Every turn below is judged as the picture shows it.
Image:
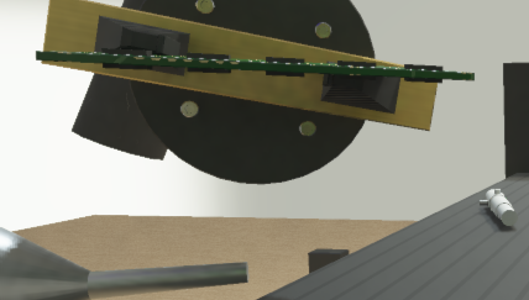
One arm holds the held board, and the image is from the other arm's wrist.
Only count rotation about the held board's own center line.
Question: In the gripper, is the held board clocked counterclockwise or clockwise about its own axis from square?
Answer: Counterclockwise
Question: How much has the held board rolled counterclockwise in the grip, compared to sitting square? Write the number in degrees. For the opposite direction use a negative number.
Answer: 9
